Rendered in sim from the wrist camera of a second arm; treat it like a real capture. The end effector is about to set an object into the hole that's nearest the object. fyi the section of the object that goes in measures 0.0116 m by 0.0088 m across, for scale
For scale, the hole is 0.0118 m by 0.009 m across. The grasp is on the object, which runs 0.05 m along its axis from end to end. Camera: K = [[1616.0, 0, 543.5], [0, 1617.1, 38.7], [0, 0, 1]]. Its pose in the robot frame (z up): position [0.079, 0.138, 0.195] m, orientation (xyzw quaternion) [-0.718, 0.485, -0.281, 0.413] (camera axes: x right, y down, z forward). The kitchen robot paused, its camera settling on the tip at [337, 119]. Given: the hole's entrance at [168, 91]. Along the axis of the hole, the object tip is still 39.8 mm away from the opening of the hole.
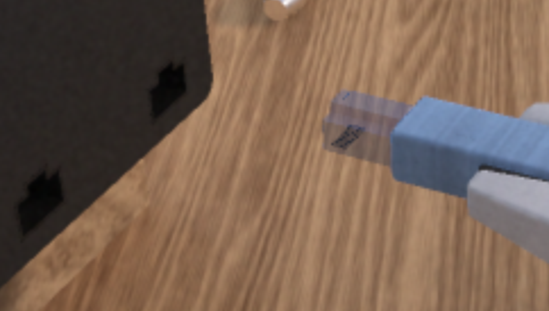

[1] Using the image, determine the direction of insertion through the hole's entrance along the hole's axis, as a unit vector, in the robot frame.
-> [0.00, 1.00, 0.00]
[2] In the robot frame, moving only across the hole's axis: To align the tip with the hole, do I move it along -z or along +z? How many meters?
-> -z, 0.0043 m
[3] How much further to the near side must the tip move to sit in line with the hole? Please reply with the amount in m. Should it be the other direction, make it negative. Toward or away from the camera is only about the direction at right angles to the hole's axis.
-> -0.0044
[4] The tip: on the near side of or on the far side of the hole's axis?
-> Near side
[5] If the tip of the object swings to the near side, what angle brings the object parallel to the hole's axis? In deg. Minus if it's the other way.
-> 0.0
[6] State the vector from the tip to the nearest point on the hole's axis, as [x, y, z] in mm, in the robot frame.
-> [2.3, 0.0, -4.3]
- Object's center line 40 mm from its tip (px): [530, 168]
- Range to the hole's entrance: 33.4 cm
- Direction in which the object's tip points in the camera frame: [-0.92, -0.21, 0.32]
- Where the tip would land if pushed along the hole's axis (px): [159, 78]
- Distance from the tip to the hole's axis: 0.0048 m
